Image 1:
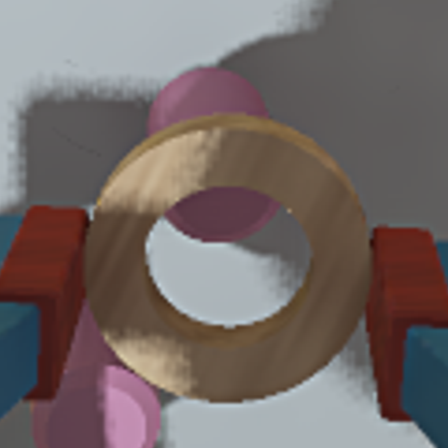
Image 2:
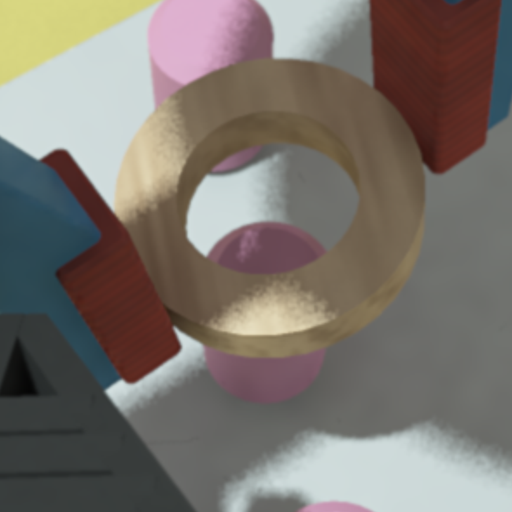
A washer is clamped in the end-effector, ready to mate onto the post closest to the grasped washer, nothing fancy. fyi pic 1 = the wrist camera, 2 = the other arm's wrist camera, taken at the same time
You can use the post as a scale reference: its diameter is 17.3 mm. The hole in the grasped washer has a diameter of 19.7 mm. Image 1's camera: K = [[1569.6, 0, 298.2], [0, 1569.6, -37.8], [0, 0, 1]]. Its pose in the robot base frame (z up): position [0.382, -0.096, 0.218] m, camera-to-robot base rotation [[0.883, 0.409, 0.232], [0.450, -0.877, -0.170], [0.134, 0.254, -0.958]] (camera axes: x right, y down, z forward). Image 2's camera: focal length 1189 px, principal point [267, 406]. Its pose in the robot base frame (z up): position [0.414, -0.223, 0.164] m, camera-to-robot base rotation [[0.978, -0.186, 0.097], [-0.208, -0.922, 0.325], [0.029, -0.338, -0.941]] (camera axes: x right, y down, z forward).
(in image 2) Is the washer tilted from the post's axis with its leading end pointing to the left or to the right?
Right

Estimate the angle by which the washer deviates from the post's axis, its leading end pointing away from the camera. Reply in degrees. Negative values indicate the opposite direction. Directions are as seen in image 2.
1

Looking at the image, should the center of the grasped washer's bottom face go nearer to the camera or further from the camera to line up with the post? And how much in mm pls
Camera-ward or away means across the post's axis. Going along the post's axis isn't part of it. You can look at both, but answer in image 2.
Further, 1 mm

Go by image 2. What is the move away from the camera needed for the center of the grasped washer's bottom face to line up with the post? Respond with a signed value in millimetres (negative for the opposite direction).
1

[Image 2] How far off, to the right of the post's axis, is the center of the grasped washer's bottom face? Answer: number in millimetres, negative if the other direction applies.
0
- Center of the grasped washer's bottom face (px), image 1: [228, 248]
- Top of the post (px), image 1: [222, 188]
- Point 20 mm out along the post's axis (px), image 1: [237, 255]
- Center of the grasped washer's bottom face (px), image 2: [274, 220]
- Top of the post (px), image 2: [269, 275]
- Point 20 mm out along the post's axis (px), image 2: [274, 193]
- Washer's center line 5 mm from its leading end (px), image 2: [269, 197]
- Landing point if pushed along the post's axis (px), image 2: [269, 282]
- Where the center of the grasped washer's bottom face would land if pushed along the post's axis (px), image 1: [217, 194]
